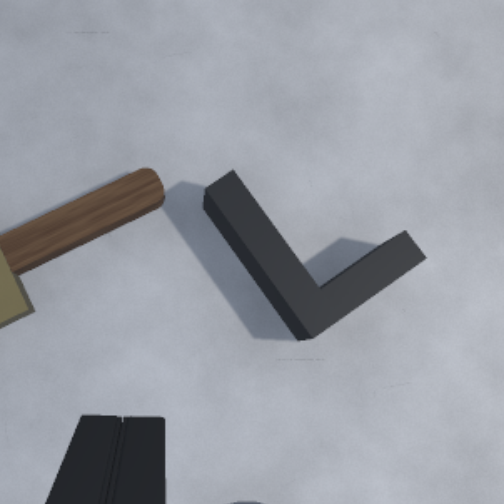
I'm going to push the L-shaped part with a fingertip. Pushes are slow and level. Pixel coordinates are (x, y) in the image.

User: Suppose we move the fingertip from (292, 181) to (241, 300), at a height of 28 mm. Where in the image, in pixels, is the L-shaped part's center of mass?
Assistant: (301, 266)

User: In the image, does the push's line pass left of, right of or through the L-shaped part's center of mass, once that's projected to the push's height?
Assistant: Left of it

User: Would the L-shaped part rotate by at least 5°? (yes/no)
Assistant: yes
